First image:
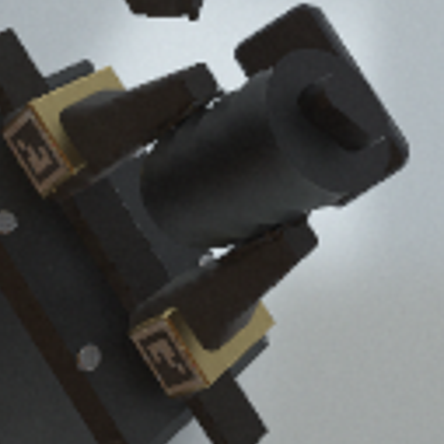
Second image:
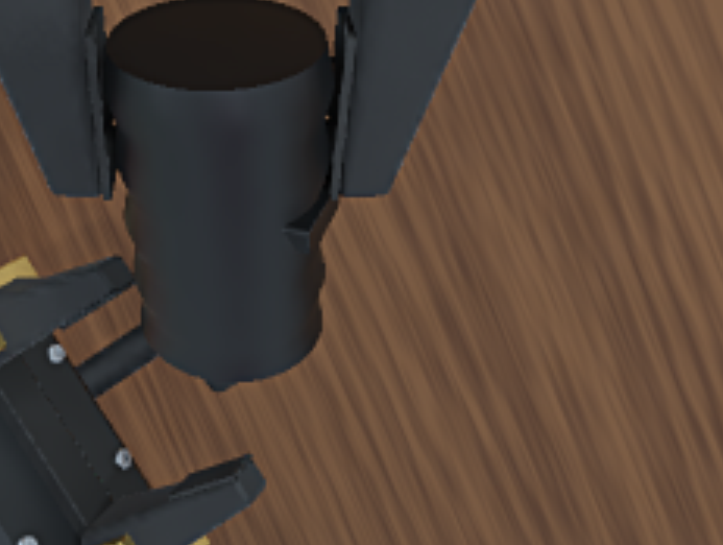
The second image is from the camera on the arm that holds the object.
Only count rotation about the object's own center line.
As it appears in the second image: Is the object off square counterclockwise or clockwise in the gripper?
Clockwise

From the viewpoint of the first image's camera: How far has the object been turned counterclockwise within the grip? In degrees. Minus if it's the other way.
26
